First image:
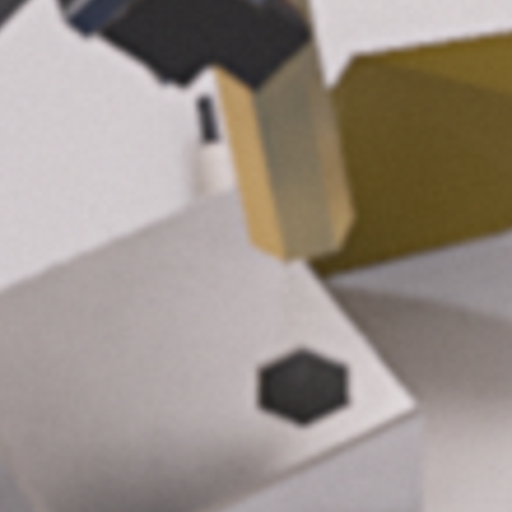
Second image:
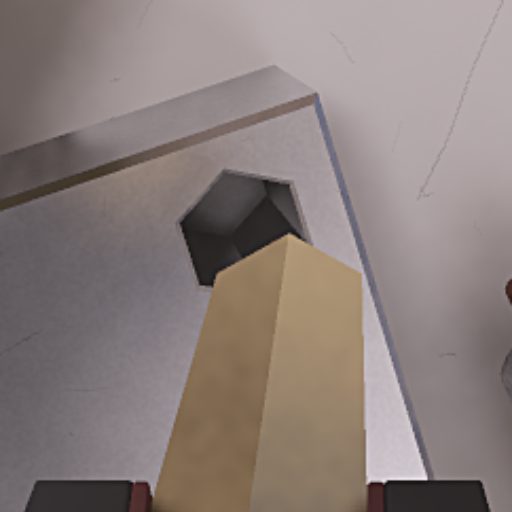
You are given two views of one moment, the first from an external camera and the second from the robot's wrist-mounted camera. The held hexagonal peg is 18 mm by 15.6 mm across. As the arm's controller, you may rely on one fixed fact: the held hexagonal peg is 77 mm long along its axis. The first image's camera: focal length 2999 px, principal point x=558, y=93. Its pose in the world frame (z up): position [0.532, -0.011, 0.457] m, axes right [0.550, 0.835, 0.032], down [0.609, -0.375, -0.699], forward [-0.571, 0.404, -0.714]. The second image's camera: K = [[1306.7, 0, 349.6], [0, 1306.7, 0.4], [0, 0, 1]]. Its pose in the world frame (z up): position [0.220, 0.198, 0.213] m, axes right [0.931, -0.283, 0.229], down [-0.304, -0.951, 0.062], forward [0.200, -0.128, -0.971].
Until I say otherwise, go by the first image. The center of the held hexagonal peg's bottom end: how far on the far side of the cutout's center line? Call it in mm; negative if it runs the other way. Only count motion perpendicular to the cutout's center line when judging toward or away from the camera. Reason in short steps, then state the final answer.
The first image: tip at x=302, y=233, cutout at x=304, y=385
The second image: tip at x=290, y=311, cutout at x=245, y=235
Let g be the gap along the axis, d the offset away from the first image's camera, and s the offset to the right in the first image
s ≈ 0.9 mm
In the first image it looks 25.6 mm out along the axis: 0.63 g + 0.78 d = 25.6
In the second image it looks 9.5 mm out along the axis: 0.28 g - 0.65 d - 0.71 s = 9.5
Solving: g = 39.1 mm, d = 1.2 mm
=> 1.2
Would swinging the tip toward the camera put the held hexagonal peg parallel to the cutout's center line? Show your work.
If it were straight, the held hexagonal peg would be seen about 42° from end-on
It's seen about 54° from end-on
Its rear end leans 54 - 42 = 12° away from the camera, so its tip points toward the camera
=> No
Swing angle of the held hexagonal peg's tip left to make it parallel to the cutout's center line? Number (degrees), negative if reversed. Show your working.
Tip at x=302, y=233
20 mm back along its center line: x=282, y=137
If it were straight, that would be at x=298, y=152
The difference has a component of 15.5 px left
At about 6.07 px/mm, that's 15.5 / 6.07 = 2.6 mm
Its rear end leans asin(2.6 / 20) = 7° that way, so its tip points right
=> 7
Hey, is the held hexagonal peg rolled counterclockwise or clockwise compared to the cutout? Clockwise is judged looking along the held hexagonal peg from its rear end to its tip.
Clockwise
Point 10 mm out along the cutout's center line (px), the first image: x=302, y=349
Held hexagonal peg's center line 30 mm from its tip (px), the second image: x=273, y=445
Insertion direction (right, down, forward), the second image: [-0.23, -0.06, 0.97]
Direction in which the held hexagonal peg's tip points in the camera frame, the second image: [0.00, -0.15, 0.99]
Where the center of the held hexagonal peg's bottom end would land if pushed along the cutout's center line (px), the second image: x=237, y=228
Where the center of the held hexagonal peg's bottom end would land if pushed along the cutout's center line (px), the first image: x=308, y=379
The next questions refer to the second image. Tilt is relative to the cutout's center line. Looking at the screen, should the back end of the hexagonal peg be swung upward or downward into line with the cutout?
upward
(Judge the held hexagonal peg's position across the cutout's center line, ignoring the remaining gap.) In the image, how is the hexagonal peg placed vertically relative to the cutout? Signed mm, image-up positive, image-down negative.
+1.1 mm
